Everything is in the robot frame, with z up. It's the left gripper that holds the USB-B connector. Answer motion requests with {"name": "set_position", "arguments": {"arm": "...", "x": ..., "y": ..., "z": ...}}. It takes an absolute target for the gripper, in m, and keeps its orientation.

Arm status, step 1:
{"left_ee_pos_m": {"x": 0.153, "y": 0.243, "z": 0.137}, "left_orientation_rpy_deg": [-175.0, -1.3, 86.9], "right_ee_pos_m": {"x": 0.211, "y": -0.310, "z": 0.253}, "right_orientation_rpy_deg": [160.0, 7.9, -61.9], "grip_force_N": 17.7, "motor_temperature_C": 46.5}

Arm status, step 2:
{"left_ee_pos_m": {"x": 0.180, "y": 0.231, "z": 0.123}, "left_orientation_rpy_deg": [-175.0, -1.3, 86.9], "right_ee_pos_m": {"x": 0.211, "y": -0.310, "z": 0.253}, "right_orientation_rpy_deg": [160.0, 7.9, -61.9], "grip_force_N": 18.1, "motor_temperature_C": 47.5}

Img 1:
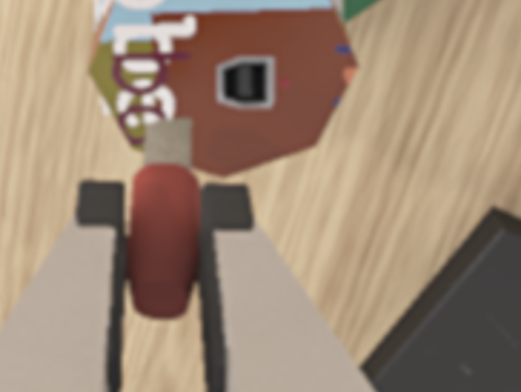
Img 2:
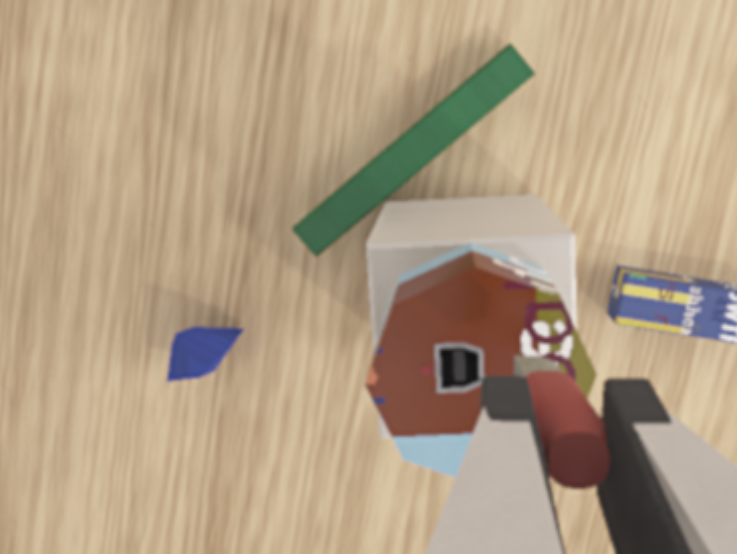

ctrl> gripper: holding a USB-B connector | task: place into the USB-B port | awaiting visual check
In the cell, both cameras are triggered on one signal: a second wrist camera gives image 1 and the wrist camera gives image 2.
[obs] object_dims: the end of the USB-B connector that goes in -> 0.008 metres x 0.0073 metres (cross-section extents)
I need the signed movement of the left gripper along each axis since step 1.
{"x": 0.027, "y": -0.012, "z": -0.014}
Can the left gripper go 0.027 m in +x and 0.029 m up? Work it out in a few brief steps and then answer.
Now at {"x": 0.180, "y": 0.231, "z": 0.123}
Move by {"x": 0.027, "y": 0.000, "z": 0.029}
x: 0.180 + 0.027 = 0.207
y: 0.231 + 0.000 = 0.231
z: 0.123 + 0.029 = 0.152
Answer: {"name": "set_position", "arguments": {"arm": "left", "x": 0.207, "y": 0.231, "z": 0.152}}
